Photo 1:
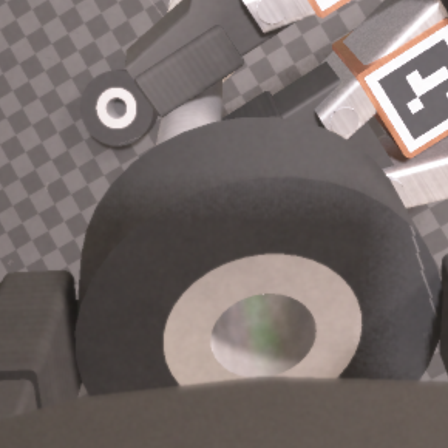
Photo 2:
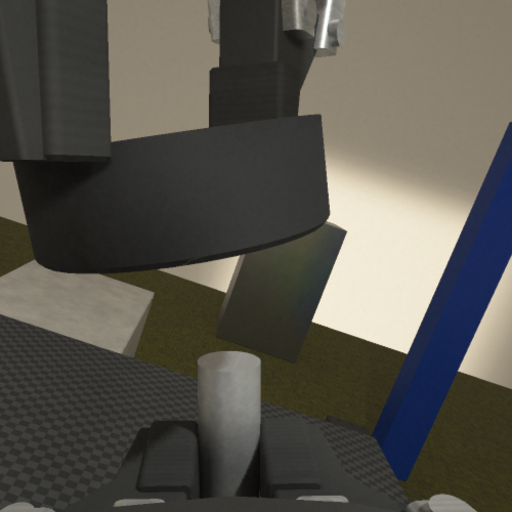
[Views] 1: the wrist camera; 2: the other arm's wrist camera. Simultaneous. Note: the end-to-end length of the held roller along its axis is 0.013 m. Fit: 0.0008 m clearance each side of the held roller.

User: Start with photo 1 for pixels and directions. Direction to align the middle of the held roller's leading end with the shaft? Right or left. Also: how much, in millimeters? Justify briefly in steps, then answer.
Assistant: Leading end at (246,258), shaft at (186,168)
Gap along the axis ≈ 20.0 mm
Pushed straight on, it lands at (244,180)
Its miss has a component of 58.8 px right
Scale that way ≈ 6.97 px/mm
Offset = 58.8 / 6.97 = 8.4 mm
Final answer: Left, 8.4 mm

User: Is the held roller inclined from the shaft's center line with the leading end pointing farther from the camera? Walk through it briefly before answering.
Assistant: If it were straight, the held roller would be seen about 33° from end-on
It's seen about 38° from end-on
Its tail end leans 38 - 33 = 5° farther from the camera, so its leading end points closer to the camera
Final answer: No

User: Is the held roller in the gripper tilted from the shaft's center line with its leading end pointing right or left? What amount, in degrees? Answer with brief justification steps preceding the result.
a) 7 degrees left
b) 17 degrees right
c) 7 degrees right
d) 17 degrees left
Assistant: Leading end at (246,258)
10 mm back along its center line: (259,315)
If it were straight, that would be at (248,309)
The difference has a component of 11.3 px right
At about 9.14 px/mm, that's 11.3 / 9.14 = 1.2 mm
Its tail end leans asin(1.2 / 10) = 7° that way, so its leading end points left
Final answer: a

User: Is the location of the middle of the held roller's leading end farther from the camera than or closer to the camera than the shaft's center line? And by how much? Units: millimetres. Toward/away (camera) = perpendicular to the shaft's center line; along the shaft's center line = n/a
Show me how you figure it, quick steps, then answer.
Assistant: Photo 1: leading end at (246,258), shaft at (186,168)
Photo 2: leading end at (184,236), shaft at (229,361)
Let g be the gap along the axis, d the offset away from photo 1's camera, and s the offset to the right in photo 1
s ≈ 8.4 mm
In photo 1 it looks 9.9 mm out along the axis: 0.45 g + 0.89 d - 0.07 s = 9.9
In photo 2 it looks 16.9 mm out along the axis: 0.94 g + 0.19 d - 0.28 s = 16.9
Solving: g = 20.2 mm, d = 1.6 mm
Final answer: Farther, 1.6 mm

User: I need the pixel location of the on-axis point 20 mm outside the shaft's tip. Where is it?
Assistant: (177,244)

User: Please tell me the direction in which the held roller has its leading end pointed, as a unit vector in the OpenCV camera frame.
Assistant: [-0.12, -0.39, 0.91]

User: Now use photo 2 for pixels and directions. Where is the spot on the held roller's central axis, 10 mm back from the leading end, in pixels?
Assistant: (172,162)

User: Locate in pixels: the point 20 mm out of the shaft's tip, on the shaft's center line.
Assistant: (228,231)

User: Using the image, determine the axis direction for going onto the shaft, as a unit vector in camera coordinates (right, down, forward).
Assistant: [0.01, 0.98, 0.18]

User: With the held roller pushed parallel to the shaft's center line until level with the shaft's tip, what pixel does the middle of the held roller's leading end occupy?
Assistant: (186,375)

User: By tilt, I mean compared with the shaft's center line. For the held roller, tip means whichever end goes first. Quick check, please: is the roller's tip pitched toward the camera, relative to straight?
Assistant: No

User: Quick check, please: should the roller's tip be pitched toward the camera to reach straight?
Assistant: Yes
